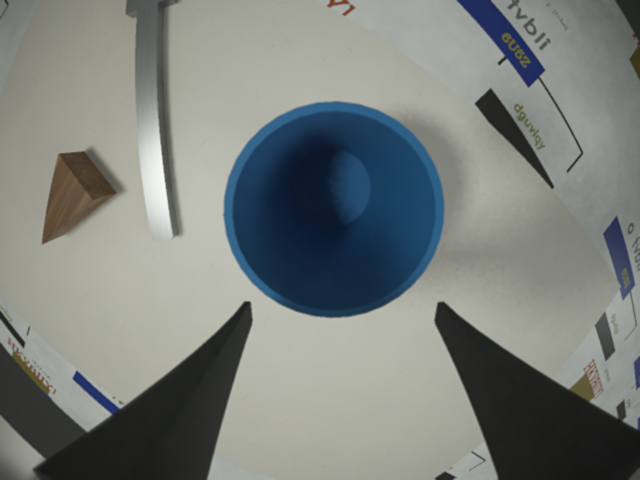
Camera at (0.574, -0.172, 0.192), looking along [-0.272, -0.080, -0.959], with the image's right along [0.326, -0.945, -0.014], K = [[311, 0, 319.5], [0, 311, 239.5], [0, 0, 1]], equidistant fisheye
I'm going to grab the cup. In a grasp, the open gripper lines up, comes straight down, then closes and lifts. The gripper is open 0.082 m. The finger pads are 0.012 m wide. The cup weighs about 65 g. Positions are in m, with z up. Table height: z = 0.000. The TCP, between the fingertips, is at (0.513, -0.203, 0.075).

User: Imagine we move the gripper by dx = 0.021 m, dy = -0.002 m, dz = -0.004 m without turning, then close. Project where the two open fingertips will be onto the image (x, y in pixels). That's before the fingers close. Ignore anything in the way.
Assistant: (270, 269) and (456, 269)

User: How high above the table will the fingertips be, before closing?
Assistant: 0.071 m

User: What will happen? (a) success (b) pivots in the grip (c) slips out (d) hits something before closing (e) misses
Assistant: d

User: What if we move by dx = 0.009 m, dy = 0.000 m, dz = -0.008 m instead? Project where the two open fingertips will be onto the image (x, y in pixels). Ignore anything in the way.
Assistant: (260, 286) and (439, 286)

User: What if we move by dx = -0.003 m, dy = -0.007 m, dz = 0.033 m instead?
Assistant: (251, 369) and (473, 363)

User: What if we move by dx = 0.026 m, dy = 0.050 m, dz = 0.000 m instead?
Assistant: (160, 221) and (355, 222)
